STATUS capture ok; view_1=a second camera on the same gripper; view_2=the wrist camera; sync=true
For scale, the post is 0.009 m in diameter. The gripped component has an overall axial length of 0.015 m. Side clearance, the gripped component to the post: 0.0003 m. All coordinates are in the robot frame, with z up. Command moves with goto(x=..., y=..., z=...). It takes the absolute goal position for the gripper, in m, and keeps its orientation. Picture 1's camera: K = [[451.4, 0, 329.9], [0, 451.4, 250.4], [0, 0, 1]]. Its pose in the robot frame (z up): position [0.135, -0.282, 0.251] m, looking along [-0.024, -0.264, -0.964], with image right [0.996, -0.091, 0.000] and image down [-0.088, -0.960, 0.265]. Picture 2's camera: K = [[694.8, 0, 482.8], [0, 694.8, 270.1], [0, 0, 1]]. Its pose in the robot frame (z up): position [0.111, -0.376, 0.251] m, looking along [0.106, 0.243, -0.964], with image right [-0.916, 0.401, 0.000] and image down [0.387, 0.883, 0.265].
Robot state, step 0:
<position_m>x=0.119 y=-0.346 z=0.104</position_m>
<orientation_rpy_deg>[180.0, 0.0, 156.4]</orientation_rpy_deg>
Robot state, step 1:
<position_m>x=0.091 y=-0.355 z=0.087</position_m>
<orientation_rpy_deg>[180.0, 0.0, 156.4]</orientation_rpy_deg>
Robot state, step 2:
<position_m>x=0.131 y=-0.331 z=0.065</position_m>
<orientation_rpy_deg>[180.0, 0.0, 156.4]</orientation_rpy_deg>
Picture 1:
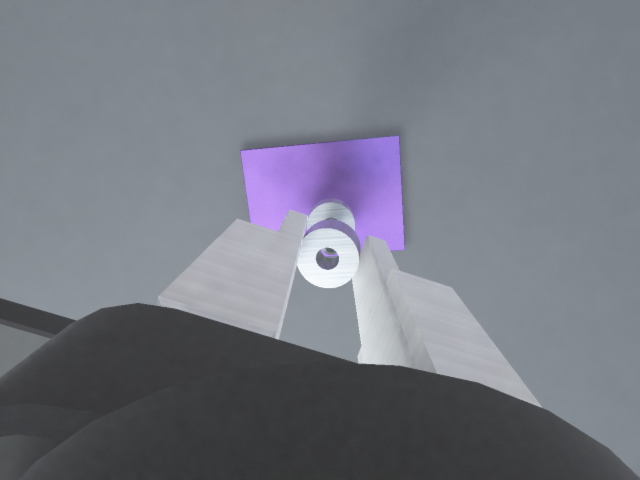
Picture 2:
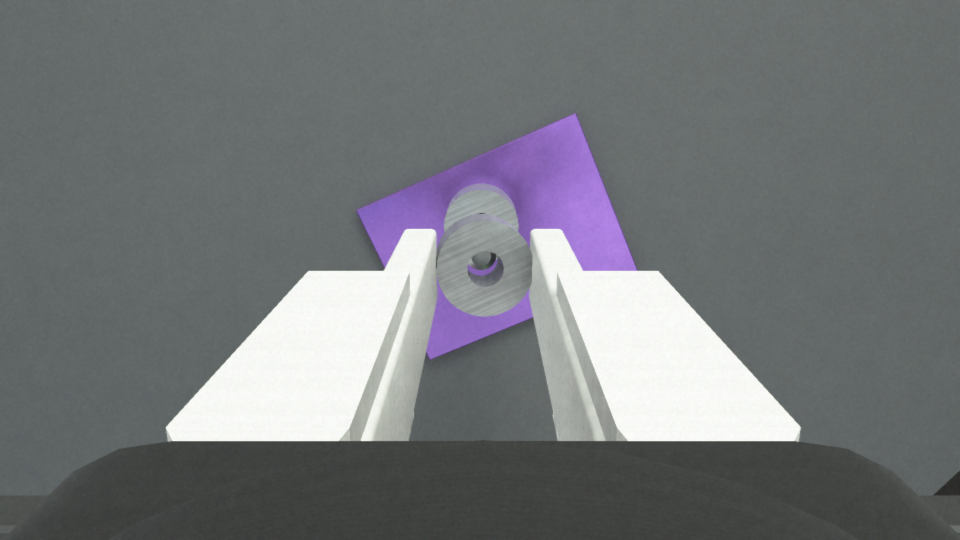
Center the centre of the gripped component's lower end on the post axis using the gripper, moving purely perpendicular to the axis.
goto(x=0.131, y=-0.331, z=0.065)
